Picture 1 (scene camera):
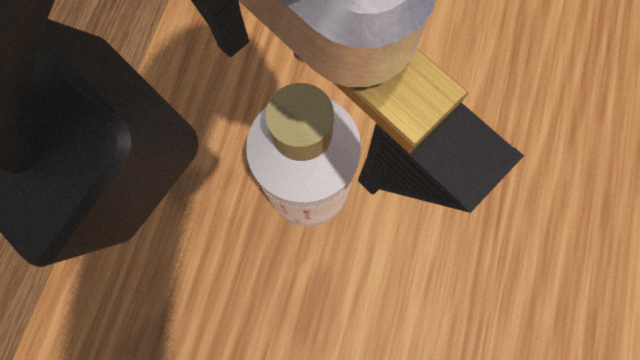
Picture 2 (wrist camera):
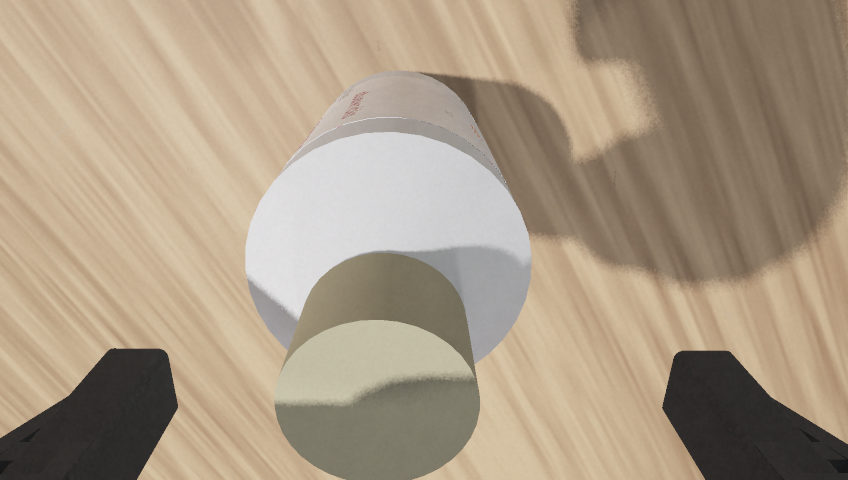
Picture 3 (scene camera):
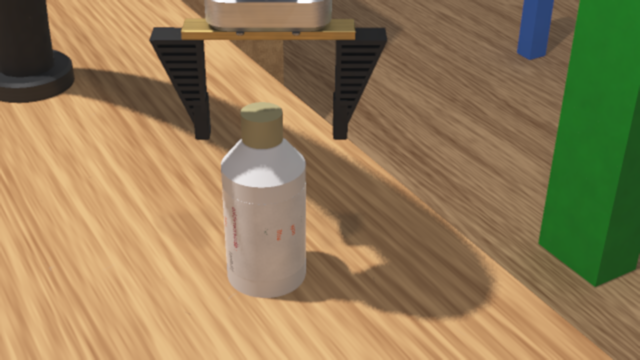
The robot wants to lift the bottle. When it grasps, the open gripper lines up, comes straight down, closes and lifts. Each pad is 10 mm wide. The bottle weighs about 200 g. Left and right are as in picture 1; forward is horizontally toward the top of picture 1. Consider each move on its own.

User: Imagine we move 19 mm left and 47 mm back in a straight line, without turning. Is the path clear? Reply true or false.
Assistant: true

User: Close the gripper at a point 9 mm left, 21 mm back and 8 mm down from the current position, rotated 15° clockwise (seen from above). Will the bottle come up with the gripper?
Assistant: No

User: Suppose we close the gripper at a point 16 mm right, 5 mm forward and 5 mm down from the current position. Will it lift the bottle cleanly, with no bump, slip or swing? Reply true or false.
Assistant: false

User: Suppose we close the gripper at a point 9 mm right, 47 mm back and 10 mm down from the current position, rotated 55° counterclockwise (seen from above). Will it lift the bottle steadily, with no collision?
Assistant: No

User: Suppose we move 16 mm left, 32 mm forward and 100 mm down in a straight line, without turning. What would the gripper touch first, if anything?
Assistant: The bottle

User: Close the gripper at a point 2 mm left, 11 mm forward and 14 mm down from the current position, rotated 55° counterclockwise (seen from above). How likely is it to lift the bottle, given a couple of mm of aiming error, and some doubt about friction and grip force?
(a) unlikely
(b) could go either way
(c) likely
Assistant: a

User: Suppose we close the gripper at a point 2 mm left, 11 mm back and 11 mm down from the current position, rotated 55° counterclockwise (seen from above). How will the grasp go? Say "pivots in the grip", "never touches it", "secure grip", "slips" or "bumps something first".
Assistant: secure grip

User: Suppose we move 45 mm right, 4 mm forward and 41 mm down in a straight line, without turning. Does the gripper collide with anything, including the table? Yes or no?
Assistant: No

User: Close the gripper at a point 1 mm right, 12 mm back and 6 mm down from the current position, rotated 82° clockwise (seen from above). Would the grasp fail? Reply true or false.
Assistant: false

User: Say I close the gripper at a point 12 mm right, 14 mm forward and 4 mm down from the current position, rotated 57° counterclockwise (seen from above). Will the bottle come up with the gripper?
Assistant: No.
